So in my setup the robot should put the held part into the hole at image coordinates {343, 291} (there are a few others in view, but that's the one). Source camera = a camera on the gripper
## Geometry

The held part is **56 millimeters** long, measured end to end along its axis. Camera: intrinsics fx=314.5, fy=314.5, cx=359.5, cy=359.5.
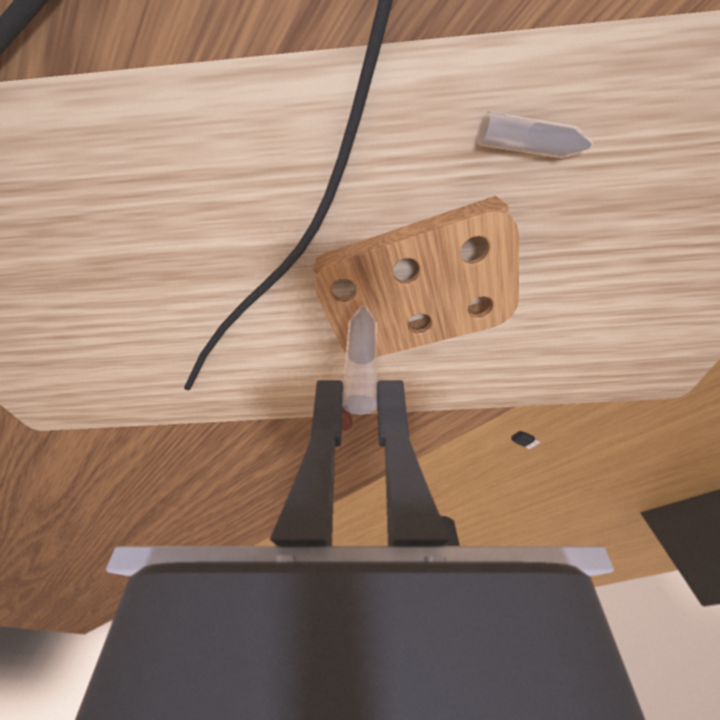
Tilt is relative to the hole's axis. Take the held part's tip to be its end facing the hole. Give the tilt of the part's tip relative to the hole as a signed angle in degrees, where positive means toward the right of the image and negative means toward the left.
+2°
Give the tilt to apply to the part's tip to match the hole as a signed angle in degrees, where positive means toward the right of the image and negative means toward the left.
-2°
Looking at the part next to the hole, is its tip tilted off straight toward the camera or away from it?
Its tip is tilted off toward the camera.
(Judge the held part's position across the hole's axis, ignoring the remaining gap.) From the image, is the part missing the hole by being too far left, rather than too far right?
No
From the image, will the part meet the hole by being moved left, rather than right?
Yes
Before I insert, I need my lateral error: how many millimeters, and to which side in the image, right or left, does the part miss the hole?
11.0 mm, right
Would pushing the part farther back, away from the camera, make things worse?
No
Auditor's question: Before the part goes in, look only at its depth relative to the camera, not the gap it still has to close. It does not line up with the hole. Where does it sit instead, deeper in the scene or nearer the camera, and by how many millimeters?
Nearer the camera, 11.7 mm
